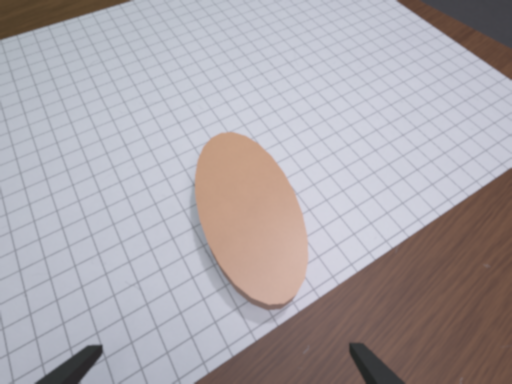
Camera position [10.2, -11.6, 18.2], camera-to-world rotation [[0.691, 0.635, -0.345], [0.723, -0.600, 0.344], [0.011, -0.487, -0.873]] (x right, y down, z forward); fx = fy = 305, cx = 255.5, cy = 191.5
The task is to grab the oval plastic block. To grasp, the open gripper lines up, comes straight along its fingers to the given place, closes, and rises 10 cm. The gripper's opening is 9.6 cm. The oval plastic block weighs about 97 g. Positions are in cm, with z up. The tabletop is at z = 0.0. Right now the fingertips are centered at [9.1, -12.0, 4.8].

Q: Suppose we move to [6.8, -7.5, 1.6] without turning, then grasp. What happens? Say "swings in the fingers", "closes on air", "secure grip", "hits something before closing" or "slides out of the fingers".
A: secure grip
